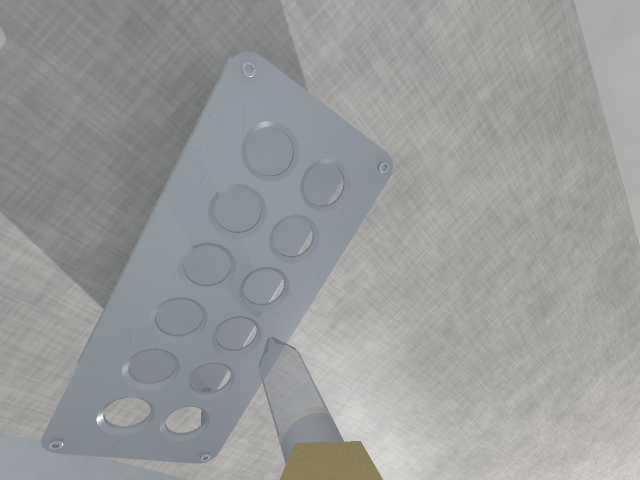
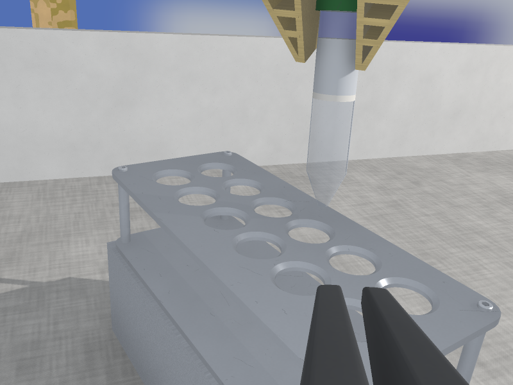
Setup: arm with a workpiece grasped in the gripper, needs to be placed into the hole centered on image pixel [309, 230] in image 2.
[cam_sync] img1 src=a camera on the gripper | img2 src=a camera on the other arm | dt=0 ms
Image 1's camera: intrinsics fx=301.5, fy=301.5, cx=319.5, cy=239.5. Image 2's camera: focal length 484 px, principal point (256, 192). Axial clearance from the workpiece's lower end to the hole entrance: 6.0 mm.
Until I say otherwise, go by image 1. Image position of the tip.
(271, 341)
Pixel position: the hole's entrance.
(237, 336)
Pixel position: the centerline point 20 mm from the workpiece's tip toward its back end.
(284, 374)
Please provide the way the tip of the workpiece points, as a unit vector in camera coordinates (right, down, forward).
[-0.37, -0.29, 0.88]
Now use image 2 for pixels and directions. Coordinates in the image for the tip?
(322, 205)
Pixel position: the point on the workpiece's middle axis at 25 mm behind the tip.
(328, 145)
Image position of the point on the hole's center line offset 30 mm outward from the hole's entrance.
(318, 157)
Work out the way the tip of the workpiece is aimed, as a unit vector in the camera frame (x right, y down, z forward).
[-0.05, 0.94, 0.33]
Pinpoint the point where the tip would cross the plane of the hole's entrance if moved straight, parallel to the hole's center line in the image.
(321, 218)
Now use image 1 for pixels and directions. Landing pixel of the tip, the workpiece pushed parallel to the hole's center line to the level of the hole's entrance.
(268, 332)
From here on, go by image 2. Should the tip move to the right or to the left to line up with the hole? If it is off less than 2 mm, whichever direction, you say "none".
Left
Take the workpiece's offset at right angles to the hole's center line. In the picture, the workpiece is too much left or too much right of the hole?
Too much right
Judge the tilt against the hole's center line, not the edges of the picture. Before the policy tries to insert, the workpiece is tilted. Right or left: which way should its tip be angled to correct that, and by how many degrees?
Left, 2 degrees
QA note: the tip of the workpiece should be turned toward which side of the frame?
Left
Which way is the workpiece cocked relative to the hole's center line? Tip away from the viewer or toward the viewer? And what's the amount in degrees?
4° toward
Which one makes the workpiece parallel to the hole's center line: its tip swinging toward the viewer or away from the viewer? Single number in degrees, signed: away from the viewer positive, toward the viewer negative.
4
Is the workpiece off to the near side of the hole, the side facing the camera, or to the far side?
far
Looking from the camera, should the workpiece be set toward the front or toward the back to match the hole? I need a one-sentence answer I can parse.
It should be set toward the front.
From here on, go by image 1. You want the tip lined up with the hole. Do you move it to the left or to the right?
Left
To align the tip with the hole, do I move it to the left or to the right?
Left
